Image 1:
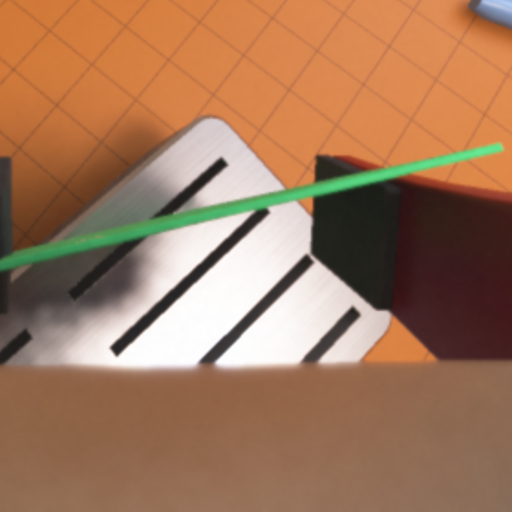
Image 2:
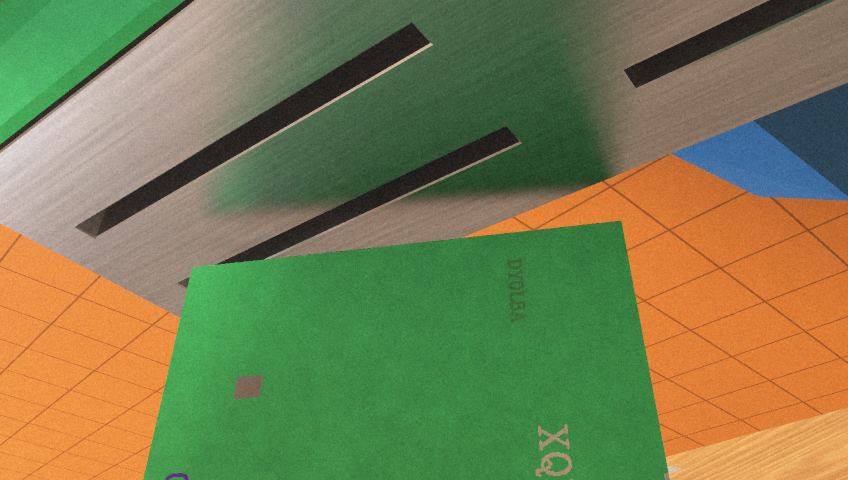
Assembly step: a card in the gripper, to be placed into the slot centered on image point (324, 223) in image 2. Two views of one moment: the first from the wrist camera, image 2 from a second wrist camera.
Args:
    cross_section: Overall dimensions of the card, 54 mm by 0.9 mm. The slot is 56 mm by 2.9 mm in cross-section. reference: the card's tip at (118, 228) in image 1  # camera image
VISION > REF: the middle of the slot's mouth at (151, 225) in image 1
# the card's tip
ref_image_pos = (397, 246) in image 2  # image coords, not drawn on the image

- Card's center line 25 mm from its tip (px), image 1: (138, 225)
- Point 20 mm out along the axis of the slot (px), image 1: (174, 223)
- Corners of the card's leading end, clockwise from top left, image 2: (202, 265), (609, 220), (609, 225), (205, 269)
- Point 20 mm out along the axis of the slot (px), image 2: (302, 365)
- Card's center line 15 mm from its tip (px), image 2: (393, 355)
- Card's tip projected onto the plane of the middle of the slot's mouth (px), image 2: (399, 223)
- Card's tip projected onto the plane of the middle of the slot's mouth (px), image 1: (116, 229)
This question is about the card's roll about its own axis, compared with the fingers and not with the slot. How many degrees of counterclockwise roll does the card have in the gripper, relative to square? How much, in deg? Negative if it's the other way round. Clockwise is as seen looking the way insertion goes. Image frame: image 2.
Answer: 12
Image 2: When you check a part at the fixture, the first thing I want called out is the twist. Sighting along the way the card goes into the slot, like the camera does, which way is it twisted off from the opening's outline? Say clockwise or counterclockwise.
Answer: clockwise
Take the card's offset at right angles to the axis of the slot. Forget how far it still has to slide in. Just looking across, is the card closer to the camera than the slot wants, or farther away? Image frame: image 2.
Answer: closer
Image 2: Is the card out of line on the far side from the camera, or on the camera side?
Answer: On the camera side, 1.9 mm.
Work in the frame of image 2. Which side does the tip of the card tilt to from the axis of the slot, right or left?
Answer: Left
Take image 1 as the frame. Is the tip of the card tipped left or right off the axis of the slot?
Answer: Right
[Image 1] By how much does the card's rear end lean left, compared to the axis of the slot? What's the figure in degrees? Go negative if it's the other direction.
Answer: 2
